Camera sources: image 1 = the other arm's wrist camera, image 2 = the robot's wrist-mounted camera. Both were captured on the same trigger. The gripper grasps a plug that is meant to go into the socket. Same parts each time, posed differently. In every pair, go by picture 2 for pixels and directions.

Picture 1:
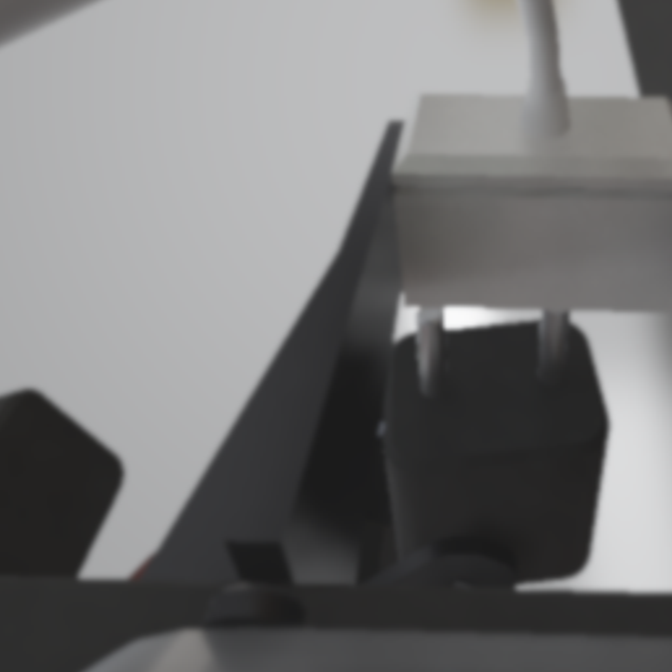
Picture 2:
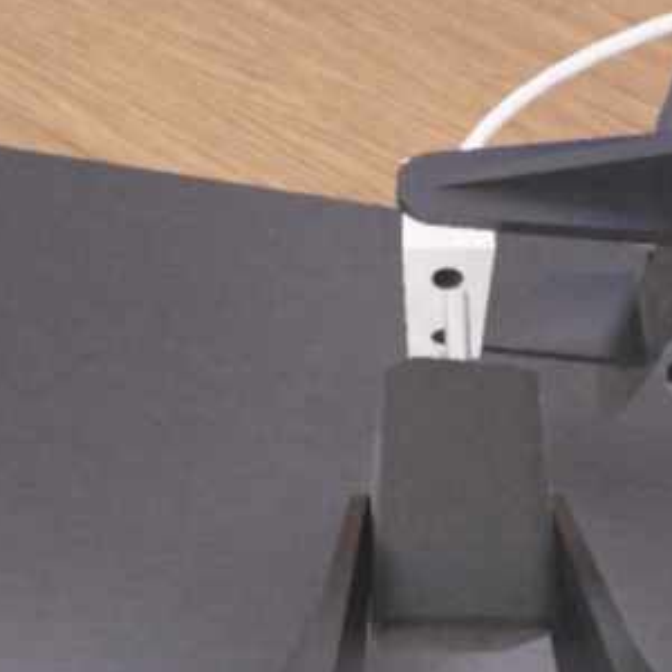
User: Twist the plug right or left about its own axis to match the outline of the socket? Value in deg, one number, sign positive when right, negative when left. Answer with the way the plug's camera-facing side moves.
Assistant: -8
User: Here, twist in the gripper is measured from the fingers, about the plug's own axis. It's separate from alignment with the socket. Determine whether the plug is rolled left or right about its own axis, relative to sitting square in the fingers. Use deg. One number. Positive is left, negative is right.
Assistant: -8
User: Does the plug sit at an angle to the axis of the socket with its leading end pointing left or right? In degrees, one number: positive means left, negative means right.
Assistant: 0

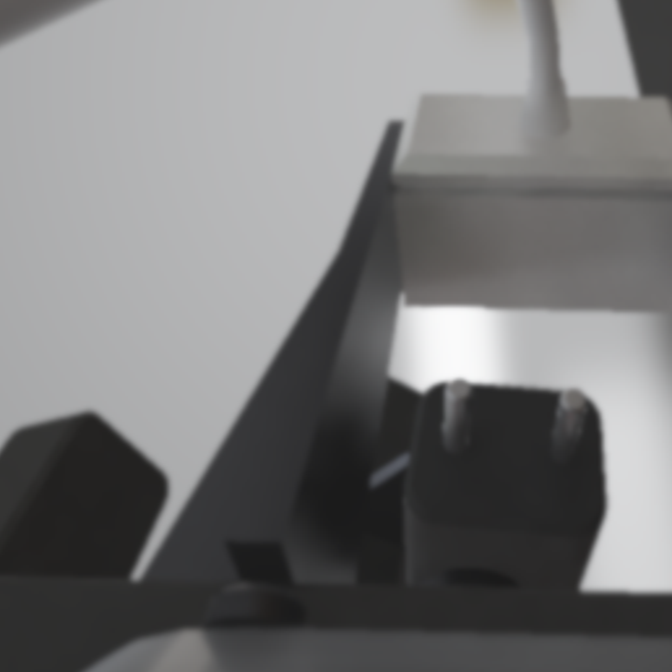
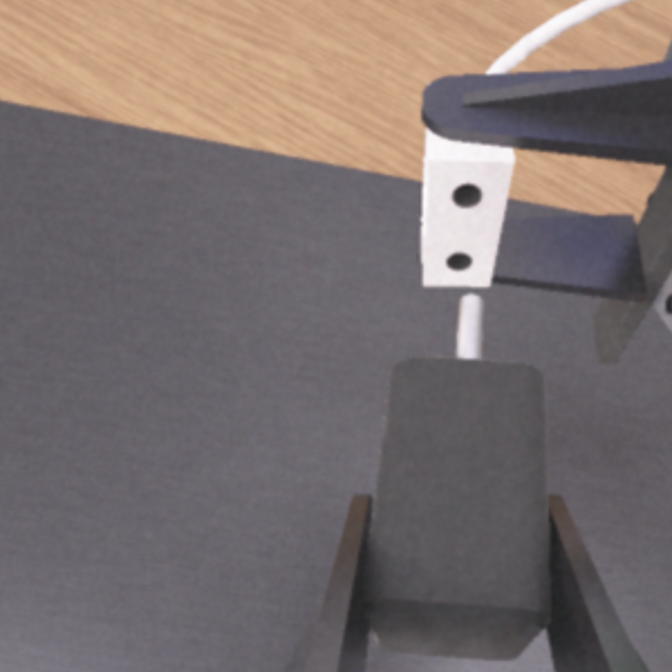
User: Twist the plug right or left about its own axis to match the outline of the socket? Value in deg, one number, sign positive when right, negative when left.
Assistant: 2
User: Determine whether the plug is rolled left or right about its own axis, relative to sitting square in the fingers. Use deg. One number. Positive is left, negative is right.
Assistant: 0
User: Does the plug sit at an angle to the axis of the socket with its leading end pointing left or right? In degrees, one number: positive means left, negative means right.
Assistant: -4

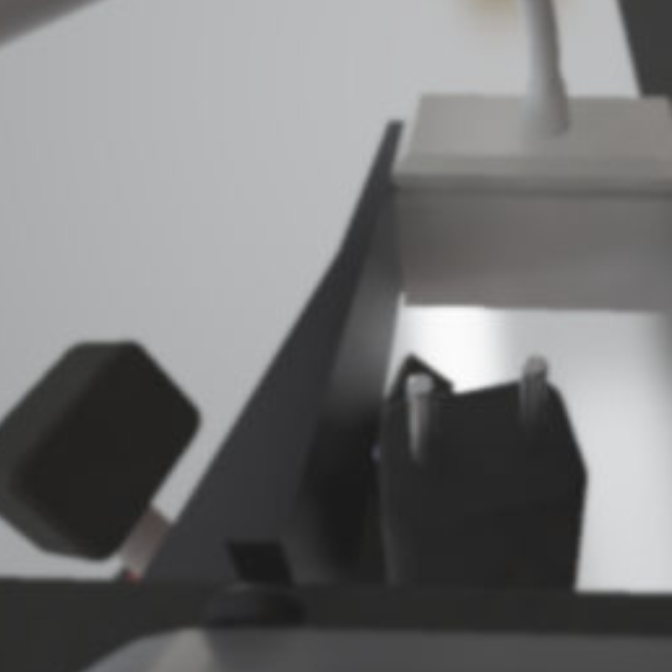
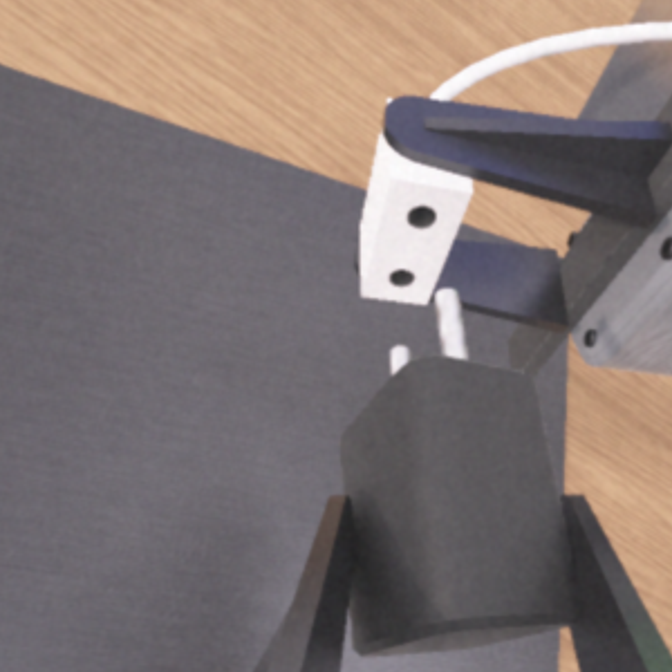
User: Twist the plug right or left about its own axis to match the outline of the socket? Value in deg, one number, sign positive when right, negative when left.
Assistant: -13
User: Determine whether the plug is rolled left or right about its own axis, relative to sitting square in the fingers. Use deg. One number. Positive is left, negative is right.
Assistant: -29
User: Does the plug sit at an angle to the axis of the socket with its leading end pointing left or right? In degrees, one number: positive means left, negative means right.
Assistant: 3

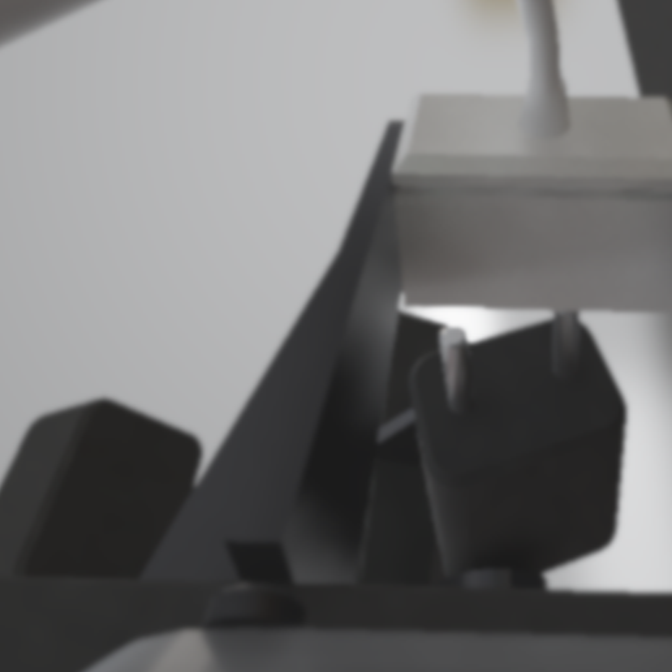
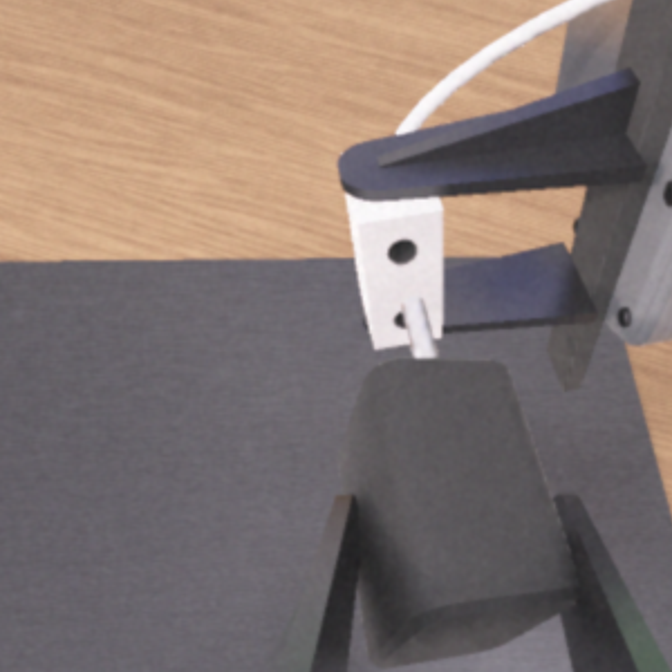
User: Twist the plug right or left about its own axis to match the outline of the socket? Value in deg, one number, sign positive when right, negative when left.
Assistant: -18
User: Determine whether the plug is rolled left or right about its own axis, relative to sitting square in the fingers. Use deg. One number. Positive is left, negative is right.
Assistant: -18
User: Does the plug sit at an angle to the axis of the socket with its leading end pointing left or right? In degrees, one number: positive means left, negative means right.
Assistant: -1
